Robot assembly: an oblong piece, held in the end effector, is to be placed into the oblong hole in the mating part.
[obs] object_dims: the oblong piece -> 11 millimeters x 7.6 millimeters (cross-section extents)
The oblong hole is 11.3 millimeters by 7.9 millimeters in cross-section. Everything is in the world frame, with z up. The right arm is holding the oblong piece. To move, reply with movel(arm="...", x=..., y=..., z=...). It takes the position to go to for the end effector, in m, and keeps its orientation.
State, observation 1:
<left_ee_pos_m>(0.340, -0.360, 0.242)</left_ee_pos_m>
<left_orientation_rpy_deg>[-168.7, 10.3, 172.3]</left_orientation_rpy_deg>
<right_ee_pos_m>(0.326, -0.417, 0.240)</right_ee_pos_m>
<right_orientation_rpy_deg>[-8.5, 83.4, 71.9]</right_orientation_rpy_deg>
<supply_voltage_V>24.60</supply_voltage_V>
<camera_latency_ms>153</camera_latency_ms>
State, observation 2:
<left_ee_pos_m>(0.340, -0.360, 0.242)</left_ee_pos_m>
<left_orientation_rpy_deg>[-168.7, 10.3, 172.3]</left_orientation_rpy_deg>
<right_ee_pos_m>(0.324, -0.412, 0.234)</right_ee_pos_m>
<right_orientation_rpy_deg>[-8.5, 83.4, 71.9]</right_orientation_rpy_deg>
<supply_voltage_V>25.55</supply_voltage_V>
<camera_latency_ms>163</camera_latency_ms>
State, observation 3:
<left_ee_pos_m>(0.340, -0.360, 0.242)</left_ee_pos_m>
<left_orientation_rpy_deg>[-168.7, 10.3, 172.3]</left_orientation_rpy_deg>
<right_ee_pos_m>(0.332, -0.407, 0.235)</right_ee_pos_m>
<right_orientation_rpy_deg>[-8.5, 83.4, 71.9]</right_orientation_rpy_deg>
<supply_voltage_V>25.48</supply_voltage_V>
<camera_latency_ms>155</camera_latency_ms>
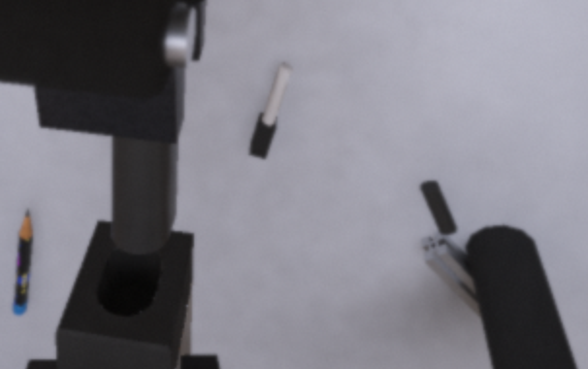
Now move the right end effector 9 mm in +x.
movel(arm="right", x=0.341, y=-0.407, z=0.235)
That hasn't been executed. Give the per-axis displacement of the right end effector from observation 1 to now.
(0.006, 0.010, -0.005)
